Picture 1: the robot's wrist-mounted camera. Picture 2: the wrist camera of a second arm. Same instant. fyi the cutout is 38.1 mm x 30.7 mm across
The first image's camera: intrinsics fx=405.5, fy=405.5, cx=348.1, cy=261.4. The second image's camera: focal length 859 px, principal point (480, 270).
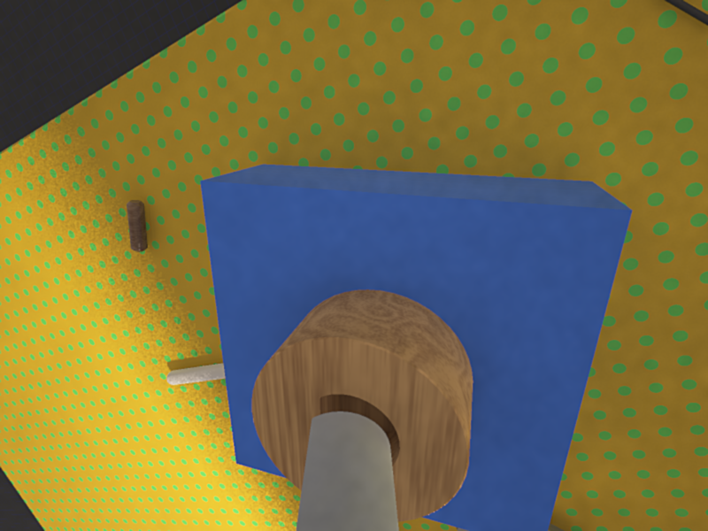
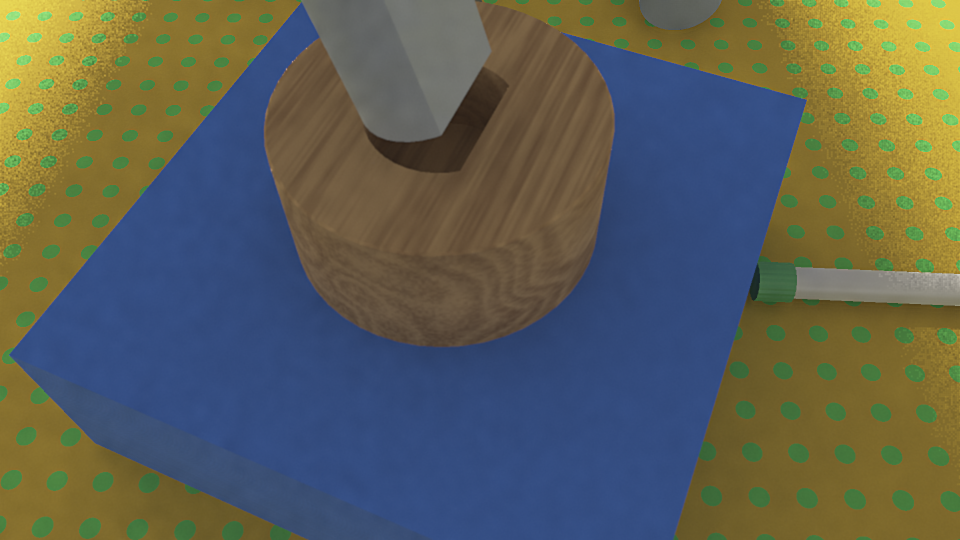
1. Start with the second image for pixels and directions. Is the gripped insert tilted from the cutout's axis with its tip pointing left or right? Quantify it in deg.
right, 15.0°
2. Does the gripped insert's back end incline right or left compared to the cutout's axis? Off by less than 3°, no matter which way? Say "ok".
left
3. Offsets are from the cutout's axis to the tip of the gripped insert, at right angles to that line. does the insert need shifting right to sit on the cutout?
yes
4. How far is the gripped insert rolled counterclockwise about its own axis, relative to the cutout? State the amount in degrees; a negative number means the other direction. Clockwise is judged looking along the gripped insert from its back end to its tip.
0.0
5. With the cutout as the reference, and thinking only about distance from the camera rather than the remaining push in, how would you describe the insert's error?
Closer to the camera than the target
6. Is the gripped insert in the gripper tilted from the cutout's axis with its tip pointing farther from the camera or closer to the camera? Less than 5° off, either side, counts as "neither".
closer
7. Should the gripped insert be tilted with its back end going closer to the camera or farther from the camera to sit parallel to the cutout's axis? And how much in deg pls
closer, 7.1°
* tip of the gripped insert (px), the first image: (341, 451)
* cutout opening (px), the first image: (349, 436)
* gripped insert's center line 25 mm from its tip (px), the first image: (338, 519)
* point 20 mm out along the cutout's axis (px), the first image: (331, 480)
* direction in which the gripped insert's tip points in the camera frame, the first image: [0.02, -0.35, 0.94]
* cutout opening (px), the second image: (441, 113)
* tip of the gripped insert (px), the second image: (430, 89)
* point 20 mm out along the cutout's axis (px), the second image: (437, 49)
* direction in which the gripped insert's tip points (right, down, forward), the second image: [0.28, 0.62, 0.74]
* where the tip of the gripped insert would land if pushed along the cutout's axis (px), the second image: (433, 123)
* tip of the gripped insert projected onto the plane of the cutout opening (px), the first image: (350, 428)
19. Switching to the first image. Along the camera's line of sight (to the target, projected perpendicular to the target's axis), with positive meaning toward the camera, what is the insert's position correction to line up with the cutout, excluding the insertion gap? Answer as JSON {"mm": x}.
{"mm": -4}
